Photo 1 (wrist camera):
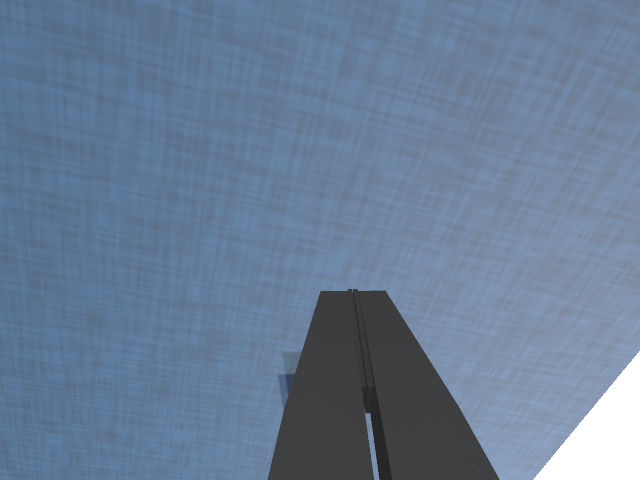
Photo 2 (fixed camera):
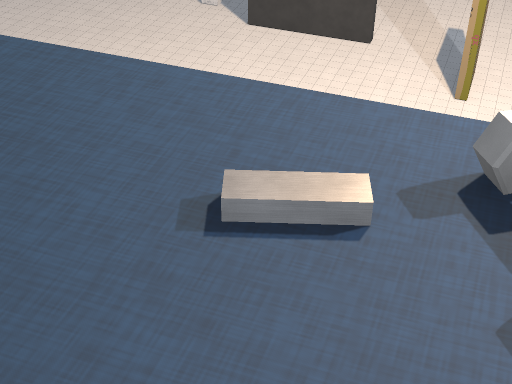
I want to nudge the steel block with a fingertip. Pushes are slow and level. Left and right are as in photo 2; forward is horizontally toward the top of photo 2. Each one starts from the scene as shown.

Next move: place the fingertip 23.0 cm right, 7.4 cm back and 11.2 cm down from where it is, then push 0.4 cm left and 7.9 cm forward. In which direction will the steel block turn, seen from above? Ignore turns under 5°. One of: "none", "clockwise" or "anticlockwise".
anticlockwise

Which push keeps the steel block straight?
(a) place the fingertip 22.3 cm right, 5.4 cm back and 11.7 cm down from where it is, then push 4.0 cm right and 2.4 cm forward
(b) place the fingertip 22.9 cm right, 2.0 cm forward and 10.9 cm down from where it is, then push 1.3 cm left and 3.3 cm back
(b)

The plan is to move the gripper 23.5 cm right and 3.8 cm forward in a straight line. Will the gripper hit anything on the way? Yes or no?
No

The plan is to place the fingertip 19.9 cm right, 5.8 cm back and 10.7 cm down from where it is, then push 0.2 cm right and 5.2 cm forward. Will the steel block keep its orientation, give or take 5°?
No.

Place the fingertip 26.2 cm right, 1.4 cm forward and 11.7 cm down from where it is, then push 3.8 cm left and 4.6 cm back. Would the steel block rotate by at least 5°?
Yes.

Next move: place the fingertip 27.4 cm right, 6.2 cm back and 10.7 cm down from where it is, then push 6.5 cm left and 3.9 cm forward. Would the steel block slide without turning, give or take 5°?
Yes
